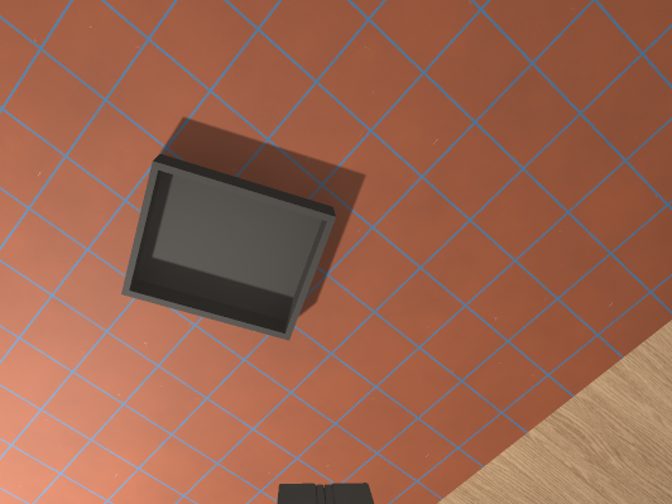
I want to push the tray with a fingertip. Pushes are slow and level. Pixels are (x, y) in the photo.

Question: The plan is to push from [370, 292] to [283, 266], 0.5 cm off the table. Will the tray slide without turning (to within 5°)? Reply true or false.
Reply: true
